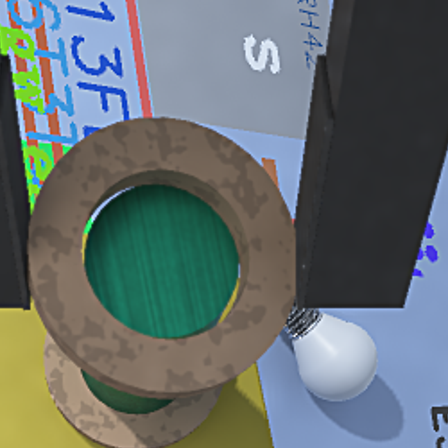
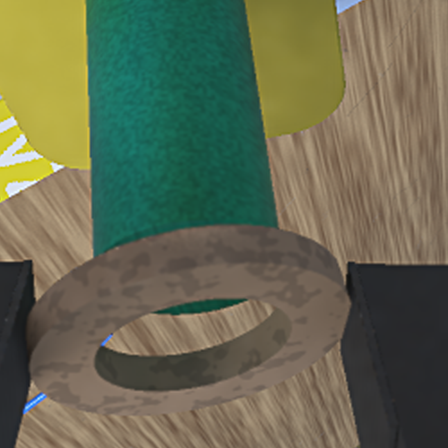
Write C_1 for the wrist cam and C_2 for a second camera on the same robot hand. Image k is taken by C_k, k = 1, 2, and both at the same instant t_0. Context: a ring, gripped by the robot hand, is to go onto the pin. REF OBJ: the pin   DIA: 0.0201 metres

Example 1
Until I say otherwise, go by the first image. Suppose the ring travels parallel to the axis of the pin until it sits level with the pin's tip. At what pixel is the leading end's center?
(157, 275)
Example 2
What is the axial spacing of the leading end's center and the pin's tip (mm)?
3.6
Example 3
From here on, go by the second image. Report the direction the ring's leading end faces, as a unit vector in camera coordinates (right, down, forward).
[-0.20, -0.81, 0.55]
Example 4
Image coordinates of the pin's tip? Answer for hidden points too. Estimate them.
(189, 271)
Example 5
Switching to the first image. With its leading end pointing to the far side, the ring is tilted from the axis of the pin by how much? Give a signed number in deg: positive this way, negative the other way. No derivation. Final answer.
-2
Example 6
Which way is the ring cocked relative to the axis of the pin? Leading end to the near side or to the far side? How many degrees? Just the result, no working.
2 deg to the near side
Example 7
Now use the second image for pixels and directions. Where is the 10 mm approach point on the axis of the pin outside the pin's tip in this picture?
(197, 359)
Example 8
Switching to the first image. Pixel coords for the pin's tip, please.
(162, 260)
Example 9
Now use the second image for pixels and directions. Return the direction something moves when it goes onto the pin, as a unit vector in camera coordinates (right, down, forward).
[-0.09, -0.82, 0.56]
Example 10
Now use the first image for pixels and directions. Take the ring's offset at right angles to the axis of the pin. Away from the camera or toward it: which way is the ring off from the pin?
toward
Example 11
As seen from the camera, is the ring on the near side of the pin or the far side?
near
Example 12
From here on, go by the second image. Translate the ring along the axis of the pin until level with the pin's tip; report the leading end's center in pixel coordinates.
(183, 280)
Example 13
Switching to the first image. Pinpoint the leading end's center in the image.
(160, 266)
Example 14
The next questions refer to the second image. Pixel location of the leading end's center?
(186, 310)
